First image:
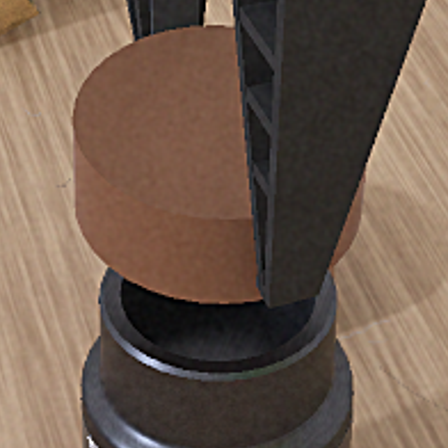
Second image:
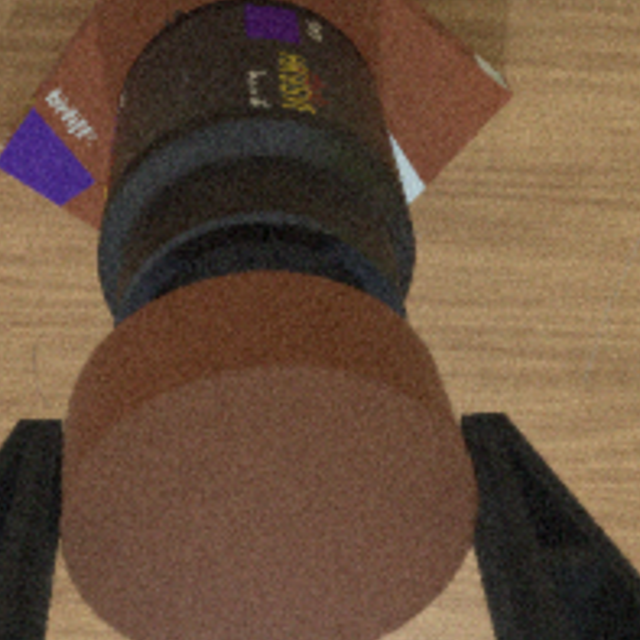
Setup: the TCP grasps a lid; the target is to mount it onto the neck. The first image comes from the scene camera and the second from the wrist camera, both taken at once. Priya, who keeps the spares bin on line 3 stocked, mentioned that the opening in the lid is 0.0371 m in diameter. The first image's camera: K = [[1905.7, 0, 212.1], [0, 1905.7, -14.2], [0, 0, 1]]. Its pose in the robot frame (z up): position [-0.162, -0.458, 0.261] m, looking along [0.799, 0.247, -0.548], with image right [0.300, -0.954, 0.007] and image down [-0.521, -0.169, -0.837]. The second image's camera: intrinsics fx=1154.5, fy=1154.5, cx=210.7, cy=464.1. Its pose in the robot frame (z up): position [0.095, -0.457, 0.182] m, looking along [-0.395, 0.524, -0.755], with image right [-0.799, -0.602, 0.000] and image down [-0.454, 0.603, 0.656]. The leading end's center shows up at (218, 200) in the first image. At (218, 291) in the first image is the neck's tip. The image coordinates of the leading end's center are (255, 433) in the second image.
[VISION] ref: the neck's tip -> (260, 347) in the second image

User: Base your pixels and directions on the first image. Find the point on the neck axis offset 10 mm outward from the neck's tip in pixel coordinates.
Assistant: (218, 240)
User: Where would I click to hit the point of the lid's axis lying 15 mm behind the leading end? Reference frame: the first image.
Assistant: (221, 121)
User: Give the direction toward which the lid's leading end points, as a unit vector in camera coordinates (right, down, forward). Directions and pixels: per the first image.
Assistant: [-0.03, 0.80, 0.59]
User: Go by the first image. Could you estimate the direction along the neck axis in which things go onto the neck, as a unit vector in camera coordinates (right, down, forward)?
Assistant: [-0.01, 0.84, 0.55]
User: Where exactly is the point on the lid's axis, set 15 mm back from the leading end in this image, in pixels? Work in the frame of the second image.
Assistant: (269, 528)
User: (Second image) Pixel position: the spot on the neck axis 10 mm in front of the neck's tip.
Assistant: (263, 398)
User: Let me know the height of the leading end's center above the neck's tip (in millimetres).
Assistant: 16.6 mm
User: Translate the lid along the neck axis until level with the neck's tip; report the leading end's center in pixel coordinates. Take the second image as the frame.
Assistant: (251, 346)
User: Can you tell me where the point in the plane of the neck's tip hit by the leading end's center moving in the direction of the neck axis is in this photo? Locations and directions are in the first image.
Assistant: (217, 286)
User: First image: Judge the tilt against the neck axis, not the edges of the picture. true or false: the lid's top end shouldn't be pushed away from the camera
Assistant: false
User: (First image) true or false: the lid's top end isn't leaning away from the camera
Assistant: true
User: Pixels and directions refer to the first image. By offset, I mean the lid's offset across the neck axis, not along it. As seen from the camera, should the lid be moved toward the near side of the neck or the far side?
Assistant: near
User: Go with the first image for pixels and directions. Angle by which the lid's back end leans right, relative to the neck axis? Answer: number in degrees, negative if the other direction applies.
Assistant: 1.3
